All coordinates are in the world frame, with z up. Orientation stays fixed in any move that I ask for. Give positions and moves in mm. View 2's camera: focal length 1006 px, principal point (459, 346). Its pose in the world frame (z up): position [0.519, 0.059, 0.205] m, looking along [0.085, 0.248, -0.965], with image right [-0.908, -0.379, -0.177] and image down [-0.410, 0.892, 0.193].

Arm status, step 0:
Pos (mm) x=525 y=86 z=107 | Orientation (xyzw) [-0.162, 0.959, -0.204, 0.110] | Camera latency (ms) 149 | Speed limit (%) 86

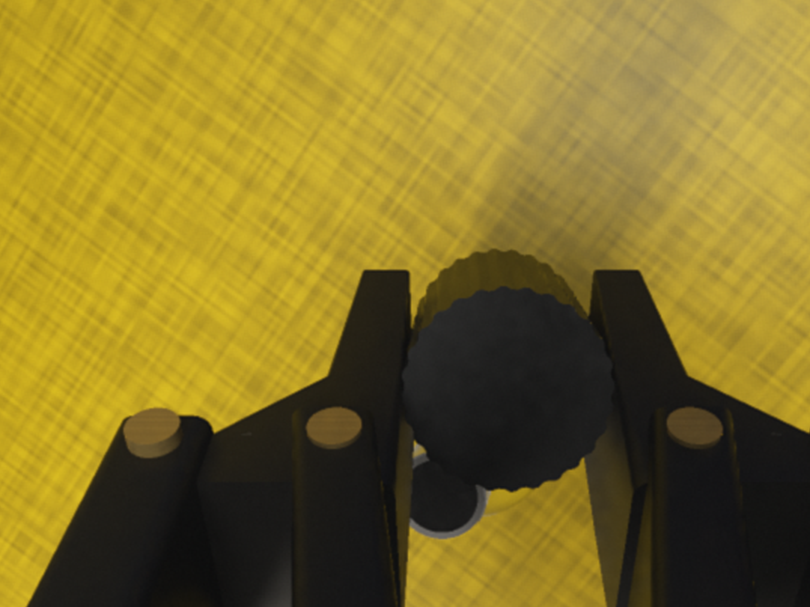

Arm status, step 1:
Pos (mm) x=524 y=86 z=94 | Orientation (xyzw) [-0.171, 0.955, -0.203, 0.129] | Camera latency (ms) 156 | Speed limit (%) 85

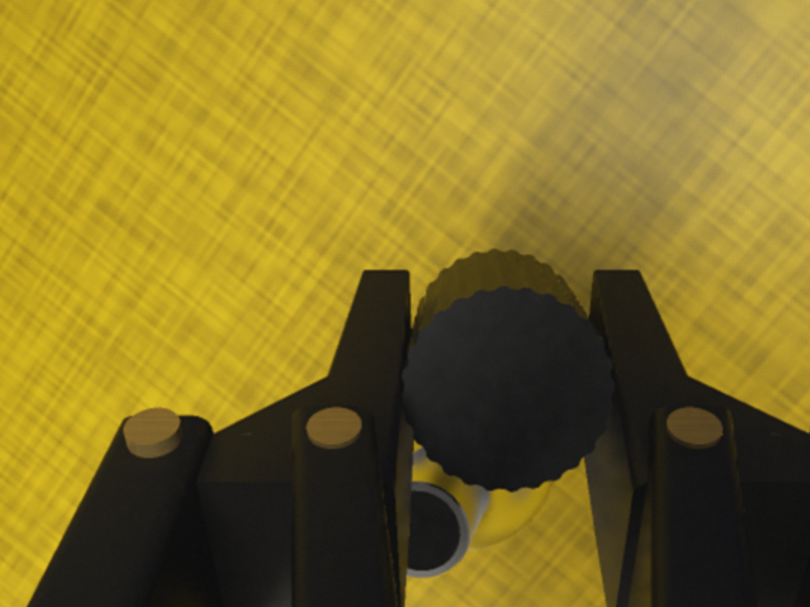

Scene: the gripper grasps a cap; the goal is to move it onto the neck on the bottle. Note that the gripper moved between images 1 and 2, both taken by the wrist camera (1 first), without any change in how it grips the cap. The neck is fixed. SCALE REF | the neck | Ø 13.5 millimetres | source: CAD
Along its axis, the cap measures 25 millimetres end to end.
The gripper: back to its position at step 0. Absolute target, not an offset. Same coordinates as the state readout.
x=525 y=86 z=107
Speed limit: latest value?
85%
